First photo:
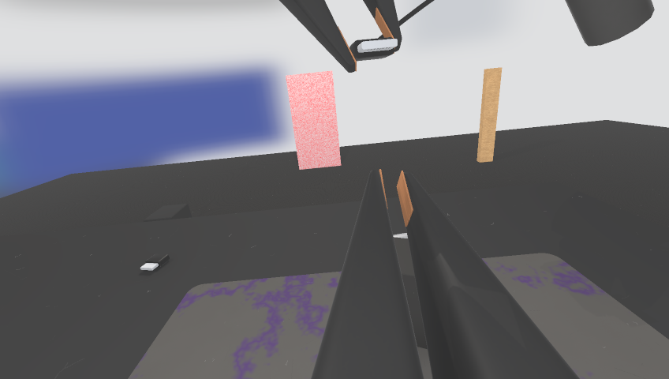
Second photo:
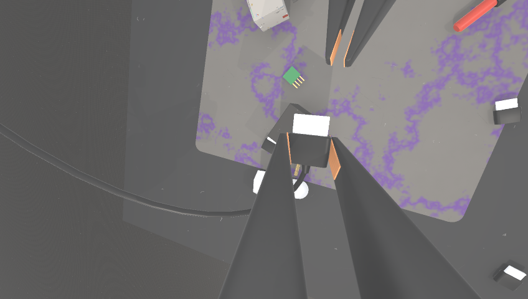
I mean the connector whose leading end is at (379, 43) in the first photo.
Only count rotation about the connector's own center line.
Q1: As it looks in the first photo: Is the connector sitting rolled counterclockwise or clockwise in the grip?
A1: Clockwise
